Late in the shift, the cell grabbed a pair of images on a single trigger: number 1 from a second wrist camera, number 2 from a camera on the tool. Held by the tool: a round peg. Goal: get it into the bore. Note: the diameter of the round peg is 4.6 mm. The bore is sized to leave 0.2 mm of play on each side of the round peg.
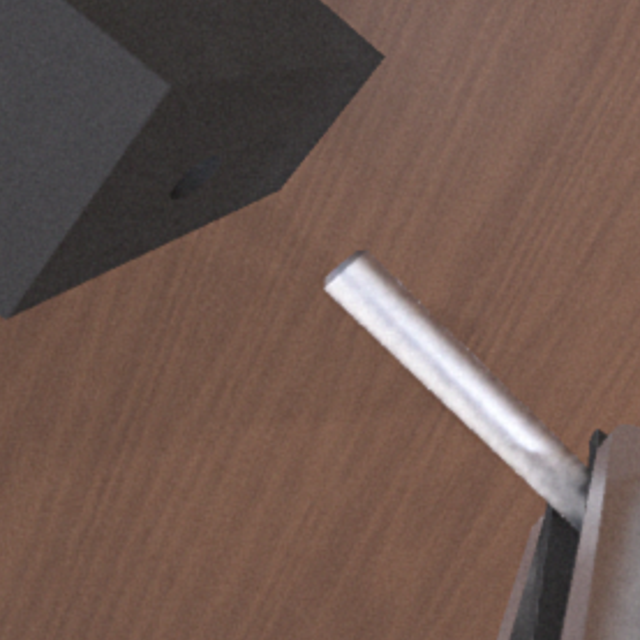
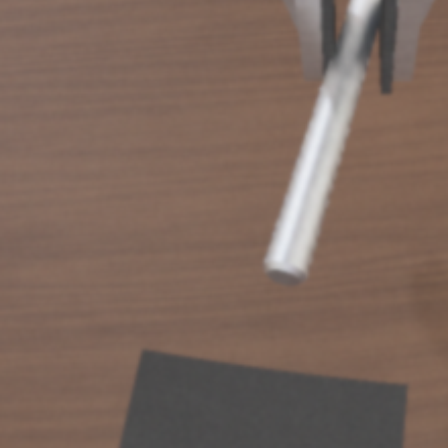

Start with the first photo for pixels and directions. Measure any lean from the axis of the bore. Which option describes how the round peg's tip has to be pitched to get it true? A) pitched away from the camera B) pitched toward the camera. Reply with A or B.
A

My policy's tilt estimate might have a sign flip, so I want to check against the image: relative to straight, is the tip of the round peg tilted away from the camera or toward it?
The tip is tilted toward the camera.

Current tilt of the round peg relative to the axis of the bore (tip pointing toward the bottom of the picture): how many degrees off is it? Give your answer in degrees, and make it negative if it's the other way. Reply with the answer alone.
-5

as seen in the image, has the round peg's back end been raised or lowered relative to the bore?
it's been lowered.

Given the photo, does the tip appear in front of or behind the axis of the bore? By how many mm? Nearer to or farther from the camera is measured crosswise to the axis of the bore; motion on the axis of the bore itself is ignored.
2 mm in front

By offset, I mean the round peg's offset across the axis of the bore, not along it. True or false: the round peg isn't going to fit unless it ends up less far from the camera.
False
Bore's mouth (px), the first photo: (196, 177)
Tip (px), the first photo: (341, 264)
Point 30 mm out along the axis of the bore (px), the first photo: (475, 395)
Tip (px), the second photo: (283, 277)
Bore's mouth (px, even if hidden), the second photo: (287, 410)
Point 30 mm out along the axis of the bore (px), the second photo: (326, 151)
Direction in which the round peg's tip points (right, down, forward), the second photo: [-0.22, 0.73, -0.65]
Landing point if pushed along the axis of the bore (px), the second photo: (262, 405)
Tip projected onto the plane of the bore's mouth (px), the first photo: (207, 158)
